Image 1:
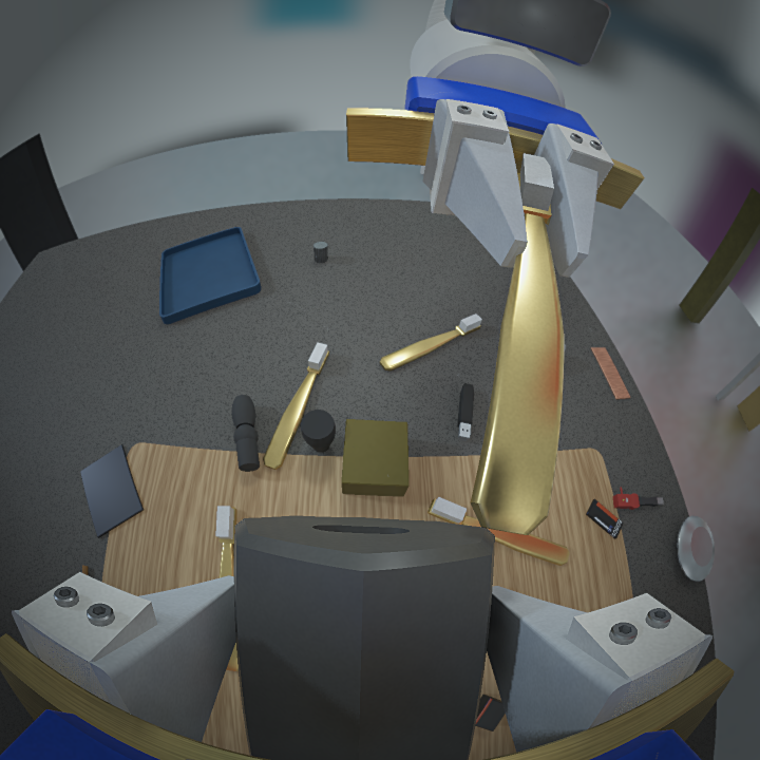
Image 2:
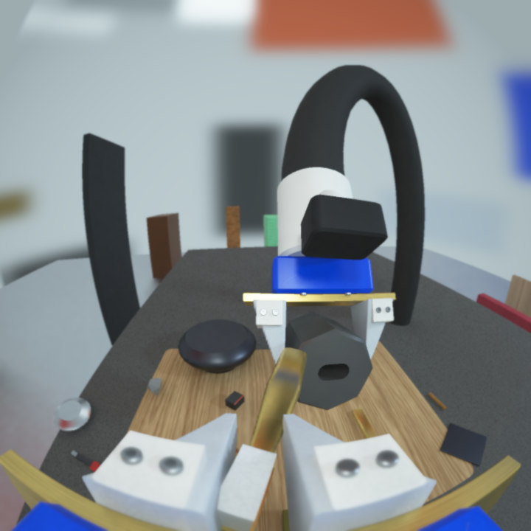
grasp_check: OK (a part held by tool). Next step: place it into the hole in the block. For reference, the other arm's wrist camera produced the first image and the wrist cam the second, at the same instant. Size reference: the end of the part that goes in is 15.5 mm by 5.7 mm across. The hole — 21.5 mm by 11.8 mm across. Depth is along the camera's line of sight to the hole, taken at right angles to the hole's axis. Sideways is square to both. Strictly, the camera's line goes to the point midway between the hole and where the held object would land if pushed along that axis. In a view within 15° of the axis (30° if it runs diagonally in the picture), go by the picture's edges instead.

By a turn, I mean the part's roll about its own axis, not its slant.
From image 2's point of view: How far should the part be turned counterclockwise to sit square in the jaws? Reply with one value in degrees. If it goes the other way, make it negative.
10
